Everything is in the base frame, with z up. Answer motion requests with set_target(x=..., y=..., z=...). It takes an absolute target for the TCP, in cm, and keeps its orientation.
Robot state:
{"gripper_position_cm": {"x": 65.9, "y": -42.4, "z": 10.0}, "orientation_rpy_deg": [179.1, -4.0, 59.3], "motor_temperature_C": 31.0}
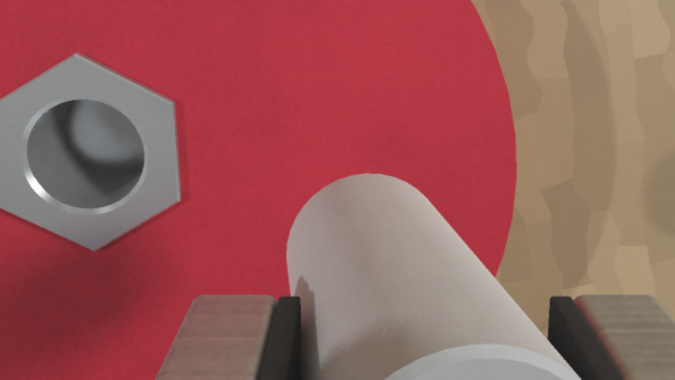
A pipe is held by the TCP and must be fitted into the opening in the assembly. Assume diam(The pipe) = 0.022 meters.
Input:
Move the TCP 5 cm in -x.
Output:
set_target(x=60.9, y=-42.4, z=10.0)
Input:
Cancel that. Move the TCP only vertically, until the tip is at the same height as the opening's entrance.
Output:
set_target(x=65.9, y=-42.4, z=5.8)
